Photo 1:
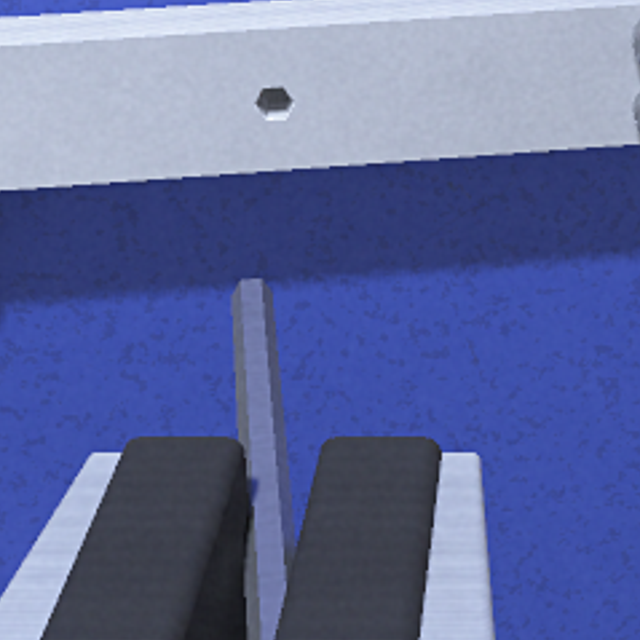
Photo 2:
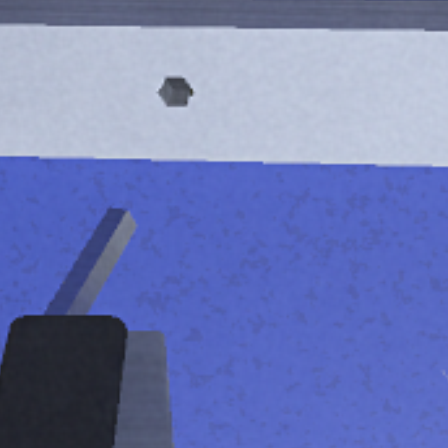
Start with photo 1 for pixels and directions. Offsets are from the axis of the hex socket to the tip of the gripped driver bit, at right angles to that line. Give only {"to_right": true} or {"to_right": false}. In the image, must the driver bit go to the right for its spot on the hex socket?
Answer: {"to_right": false}

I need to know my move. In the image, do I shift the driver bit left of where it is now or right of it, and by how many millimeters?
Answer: Left of it, 0.9 mm

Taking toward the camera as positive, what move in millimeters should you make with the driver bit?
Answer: 2.9 mm

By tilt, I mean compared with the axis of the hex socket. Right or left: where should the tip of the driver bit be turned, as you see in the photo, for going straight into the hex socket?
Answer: right

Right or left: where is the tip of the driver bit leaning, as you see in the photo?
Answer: left

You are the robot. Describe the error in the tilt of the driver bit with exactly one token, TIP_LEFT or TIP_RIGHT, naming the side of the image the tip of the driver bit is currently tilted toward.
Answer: TIP_LEFT
